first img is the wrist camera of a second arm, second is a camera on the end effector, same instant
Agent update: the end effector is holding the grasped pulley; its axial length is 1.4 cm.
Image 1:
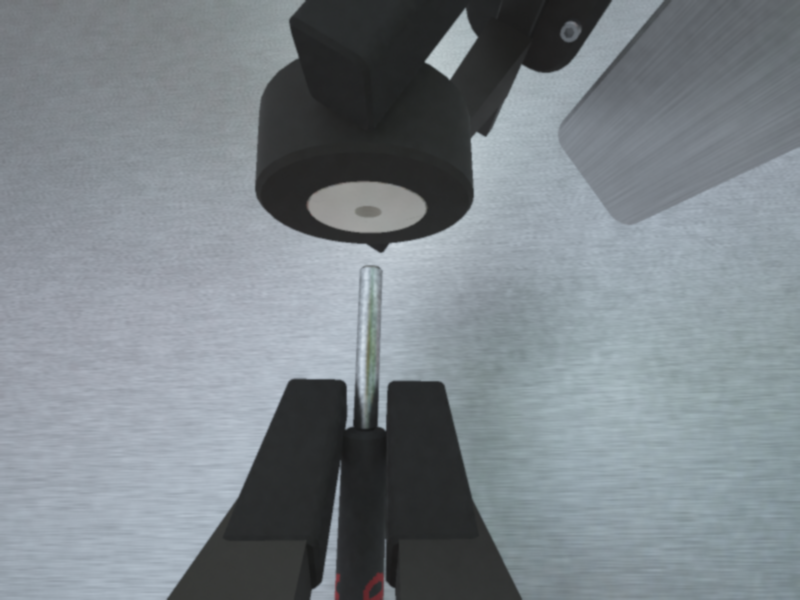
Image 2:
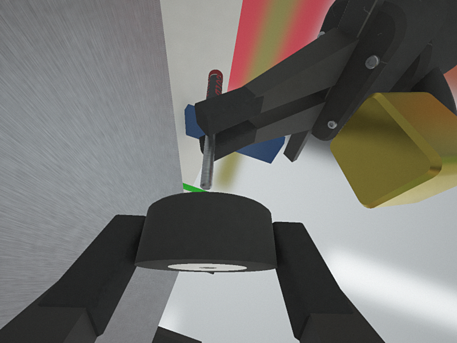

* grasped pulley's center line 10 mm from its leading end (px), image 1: (368, 159)
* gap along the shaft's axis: 9.2 mm
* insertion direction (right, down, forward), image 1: [-0.02, 0.99, -0.16]
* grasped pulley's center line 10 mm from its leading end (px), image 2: (208, 251)
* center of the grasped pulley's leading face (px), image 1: (368, 212)
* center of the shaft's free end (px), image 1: (371, 266)
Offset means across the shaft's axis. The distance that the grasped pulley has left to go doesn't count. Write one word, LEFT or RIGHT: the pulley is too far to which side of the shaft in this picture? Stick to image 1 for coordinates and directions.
LEFT
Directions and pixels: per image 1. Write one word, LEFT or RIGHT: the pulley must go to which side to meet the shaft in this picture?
RIGHT
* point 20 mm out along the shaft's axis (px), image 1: (375, 162)
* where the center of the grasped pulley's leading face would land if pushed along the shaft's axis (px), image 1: (366, 263)
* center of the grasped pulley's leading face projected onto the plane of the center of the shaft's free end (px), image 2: (212, 189)
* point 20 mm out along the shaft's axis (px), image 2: (200, 253)
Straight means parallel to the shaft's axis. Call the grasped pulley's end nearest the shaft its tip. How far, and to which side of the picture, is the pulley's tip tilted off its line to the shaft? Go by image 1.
2° to the right
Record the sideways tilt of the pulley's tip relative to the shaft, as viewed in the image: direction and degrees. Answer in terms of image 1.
Right, 2°
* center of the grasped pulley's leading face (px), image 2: (211, 216)
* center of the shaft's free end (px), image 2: (205, 188)
